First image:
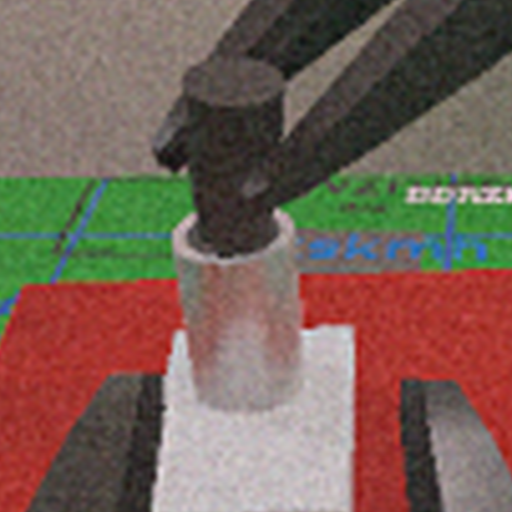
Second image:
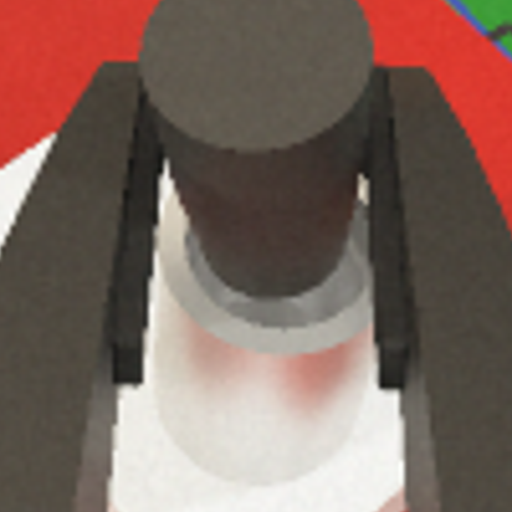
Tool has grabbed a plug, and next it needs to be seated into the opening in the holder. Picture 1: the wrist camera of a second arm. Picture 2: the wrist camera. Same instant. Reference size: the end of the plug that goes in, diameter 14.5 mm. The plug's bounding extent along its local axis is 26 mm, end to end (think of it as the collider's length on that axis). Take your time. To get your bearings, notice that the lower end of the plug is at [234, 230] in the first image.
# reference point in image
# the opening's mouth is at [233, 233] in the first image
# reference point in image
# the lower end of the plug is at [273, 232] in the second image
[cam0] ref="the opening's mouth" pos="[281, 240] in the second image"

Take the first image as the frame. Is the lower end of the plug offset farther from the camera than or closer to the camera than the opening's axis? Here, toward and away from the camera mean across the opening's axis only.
Closer
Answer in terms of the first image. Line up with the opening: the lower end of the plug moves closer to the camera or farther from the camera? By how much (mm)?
0.7 mm farther
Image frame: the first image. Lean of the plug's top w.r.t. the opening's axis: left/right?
Right
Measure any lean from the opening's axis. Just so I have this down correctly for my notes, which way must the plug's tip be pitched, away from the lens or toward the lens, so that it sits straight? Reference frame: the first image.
Toward
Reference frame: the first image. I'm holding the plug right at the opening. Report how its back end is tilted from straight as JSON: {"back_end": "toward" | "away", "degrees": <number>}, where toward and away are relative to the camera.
{"back_end": "toward", "degrees": 4}
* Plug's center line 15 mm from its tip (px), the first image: [233, 147]
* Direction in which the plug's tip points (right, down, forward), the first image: [-0.04, 0.76, 0.65]
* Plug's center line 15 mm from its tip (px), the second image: [264, 135]
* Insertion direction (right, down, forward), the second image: [-0.09, 0.55, 0.83]
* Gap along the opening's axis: 0.8 mm
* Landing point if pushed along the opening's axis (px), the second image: [273, 237]
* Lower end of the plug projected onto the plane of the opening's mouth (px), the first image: [234, 235]
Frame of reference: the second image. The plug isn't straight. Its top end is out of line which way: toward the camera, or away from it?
toward
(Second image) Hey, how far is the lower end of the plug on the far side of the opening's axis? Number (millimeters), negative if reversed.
0.2
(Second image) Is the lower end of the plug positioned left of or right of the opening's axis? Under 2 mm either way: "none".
none
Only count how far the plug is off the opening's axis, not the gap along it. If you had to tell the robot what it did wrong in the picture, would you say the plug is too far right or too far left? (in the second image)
I'd say it's too far left.
